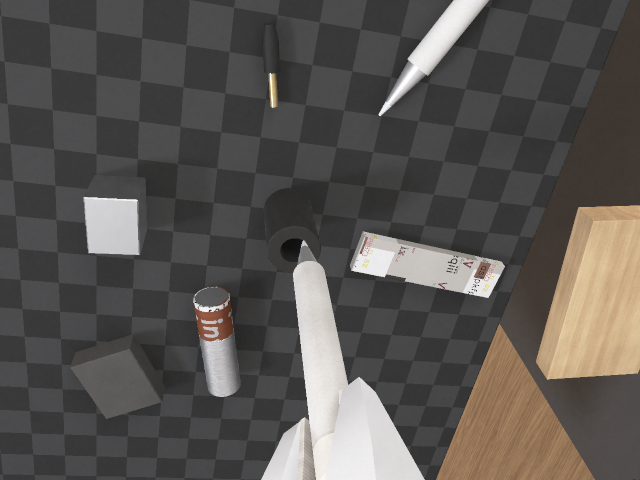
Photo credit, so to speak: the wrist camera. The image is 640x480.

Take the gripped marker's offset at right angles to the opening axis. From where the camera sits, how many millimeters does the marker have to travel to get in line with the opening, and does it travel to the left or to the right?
5 mm, to the left
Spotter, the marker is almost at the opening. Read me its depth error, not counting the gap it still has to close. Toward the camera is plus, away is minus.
+14 mm
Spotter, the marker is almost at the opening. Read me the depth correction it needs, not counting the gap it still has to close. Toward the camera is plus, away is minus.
-14 mm
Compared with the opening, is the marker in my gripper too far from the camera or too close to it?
It's too close to the camera.
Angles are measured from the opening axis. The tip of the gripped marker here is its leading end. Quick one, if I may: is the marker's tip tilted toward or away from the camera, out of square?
Away
